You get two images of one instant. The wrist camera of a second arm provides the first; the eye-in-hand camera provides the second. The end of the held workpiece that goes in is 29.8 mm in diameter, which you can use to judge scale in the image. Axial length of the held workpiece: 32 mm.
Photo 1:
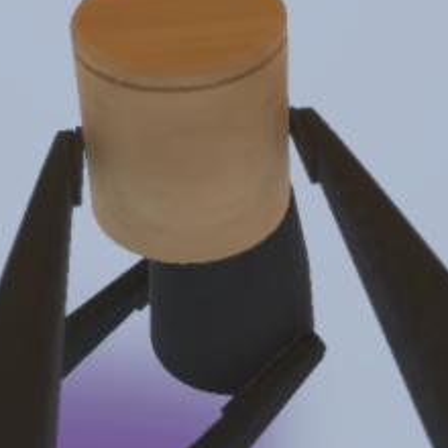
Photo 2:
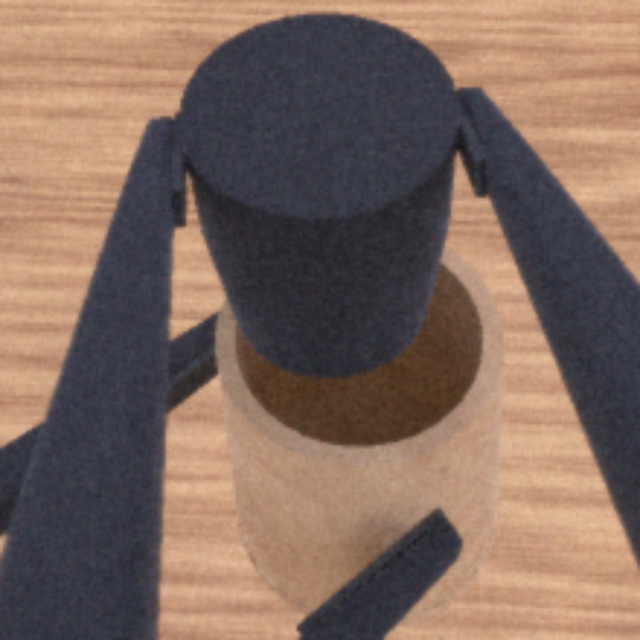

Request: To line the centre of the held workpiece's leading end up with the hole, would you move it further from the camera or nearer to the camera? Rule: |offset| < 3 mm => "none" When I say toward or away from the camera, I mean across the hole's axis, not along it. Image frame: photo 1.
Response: none
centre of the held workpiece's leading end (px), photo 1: (225, 194)
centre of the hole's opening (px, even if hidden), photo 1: (190, 191)
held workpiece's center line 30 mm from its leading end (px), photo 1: (231, 318)
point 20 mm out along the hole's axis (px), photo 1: (196, 276)
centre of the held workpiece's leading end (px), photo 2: (330, 292)
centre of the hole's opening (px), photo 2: (358, 334)
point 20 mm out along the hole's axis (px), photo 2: (353, 225)
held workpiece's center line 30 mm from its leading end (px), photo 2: (319, 123)
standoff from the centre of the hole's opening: 1.4 mm
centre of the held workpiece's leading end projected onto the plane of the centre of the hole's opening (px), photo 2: (330, 300)
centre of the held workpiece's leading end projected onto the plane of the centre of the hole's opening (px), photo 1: (224, 188)

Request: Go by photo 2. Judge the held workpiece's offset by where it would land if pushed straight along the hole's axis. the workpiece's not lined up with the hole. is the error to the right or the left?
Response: to the left

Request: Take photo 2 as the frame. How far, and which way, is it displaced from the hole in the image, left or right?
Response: 3.2 mm left
